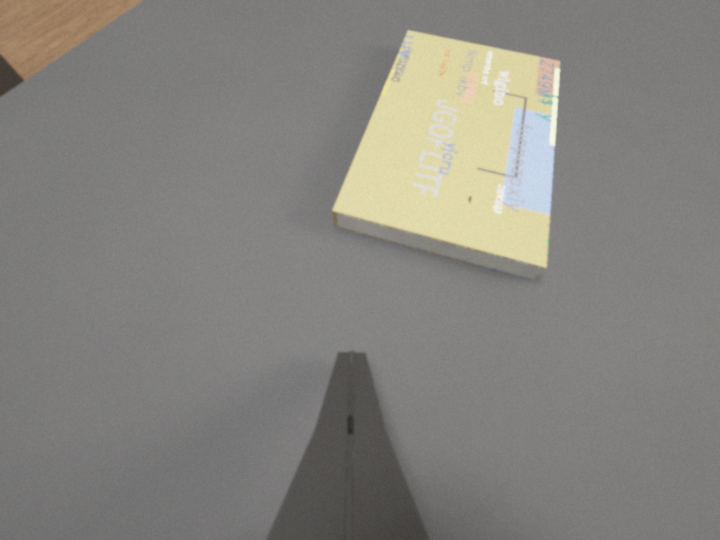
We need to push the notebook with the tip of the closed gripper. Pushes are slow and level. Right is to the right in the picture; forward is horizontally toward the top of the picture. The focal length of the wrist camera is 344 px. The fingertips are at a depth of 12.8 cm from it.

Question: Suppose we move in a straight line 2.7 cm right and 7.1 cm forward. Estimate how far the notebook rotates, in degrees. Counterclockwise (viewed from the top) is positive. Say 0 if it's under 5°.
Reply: 0

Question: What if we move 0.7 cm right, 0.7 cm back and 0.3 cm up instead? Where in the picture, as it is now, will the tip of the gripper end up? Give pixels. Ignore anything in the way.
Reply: [371, 377]

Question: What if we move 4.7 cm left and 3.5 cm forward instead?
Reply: [239, 273]

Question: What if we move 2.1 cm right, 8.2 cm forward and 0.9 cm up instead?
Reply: [399, 175]
